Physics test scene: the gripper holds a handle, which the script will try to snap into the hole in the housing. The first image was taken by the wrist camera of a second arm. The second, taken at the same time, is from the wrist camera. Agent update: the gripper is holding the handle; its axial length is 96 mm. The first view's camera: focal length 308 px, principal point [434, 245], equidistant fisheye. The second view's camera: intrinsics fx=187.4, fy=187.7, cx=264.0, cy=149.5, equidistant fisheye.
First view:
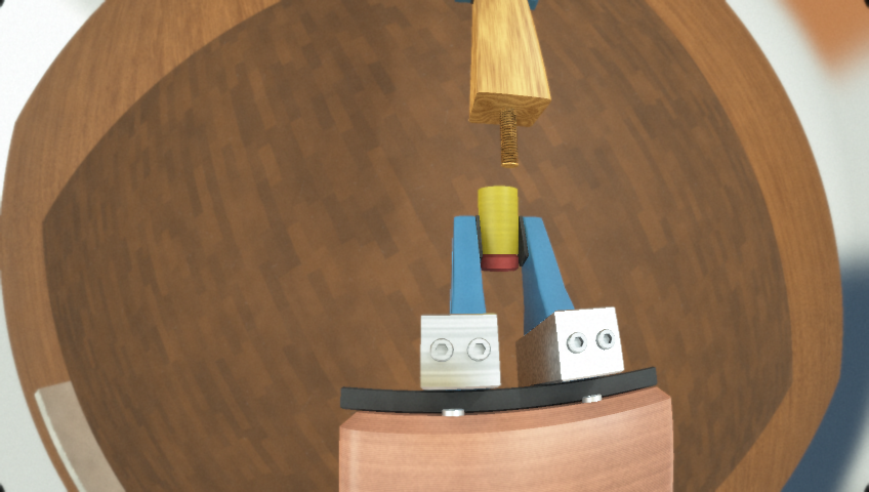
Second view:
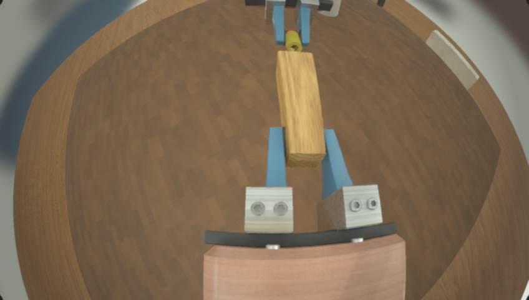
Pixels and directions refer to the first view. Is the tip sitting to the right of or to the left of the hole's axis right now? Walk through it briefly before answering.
Tip at [509, 166], hole at [497, 190]
Gap along the axis ≈ 7.9 mm
Pushed straight in, it lands at [510, 189]
Its miss has a component of 13.0 px to the right
Scale that way ≈ 2.99 px/mm
Offset = 13.0 / 2.99 = 4.3 mm
Answer: right
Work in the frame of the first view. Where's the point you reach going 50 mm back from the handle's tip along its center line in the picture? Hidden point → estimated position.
[502, 45]
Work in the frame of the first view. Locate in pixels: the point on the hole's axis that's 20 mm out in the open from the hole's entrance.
[495, 134]
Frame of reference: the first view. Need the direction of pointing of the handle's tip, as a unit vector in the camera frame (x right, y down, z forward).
[-0.02, 1.00, -0.01]
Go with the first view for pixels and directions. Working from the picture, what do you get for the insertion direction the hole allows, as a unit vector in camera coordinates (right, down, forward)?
[0.00, 1.00, -0.02]
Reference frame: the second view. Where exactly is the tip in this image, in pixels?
[291, 50]
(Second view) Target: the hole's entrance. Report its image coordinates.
[294, 48]
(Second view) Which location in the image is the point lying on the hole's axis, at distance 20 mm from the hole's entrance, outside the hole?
[297, 61]
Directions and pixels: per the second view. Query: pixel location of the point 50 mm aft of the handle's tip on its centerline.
[297, 93]
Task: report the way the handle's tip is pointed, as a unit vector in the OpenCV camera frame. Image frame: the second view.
[0.01, -0.89, 0.45]
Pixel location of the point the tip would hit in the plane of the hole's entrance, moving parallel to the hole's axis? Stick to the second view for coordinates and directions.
[290, 45]
